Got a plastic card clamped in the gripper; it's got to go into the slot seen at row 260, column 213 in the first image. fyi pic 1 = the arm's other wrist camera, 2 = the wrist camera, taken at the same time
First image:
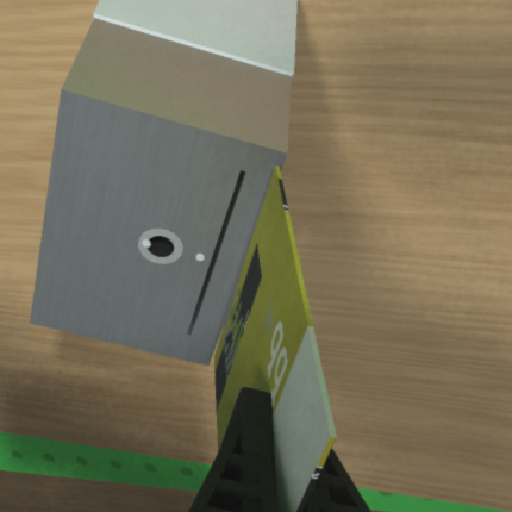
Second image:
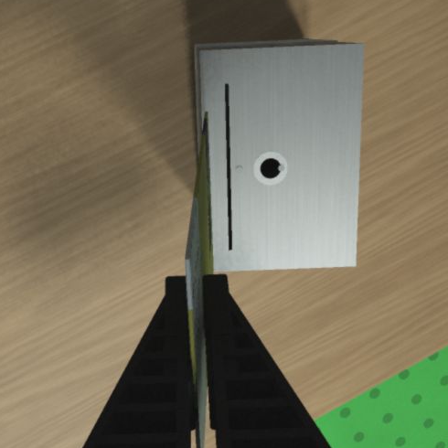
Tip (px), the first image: (244, 268)
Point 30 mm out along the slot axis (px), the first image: (201, 347)
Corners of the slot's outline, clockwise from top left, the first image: (239, 174), (244, 175), (192, 332), (187, 331)
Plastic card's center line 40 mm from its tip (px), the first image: (255, 374)
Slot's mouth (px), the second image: (228, 170)
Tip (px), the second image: (209, 195)
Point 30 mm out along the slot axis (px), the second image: (235, 192)
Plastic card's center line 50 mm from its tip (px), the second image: (202, 280)
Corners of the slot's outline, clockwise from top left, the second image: (224, 87), (228, 87), (232, 247), (228, 247)
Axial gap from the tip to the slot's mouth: 7.4 mm
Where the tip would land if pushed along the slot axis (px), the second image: (208, 189)
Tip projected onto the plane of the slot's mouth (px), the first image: (246, 248)
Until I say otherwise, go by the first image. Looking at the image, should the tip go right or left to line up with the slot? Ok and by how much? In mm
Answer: Left, 7.5 mm
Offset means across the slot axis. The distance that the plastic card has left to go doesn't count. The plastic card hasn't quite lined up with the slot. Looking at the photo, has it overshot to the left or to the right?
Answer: It has overshot to the right.
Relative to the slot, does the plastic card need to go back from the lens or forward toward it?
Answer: Back from the lens, 5.0 mm.
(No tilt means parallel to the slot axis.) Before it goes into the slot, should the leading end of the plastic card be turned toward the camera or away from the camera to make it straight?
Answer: toward
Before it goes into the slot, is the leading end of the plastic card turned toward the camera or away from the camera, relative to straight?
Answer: away
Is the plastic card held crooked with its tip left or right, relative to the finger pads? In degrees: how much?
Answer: Left, 4°
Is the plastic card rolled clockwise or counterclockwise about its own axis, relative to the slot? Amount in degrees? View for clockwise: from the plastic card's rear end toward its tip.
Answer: 0°
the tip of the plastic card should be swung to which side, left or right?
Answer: right
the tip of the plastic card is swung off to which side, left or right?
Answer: left
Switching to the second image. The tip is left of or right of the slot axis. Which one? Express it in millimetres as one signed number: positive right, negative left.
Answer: -6.3
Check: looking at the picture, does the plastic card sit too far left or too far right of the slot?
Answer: Too far left
